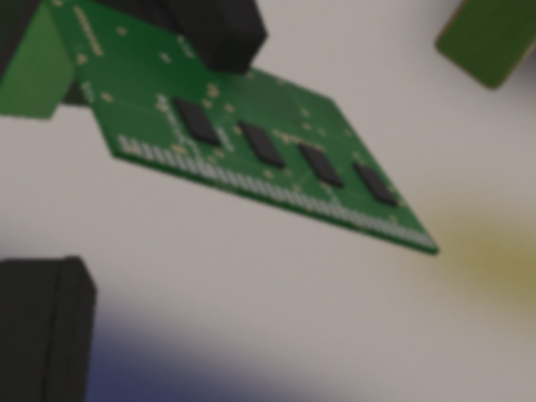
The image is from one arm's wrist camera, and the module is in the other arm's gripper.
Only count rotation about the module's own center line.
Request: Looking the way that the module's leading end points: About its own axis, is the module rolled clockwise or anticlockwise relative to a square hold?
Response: anticlockwise
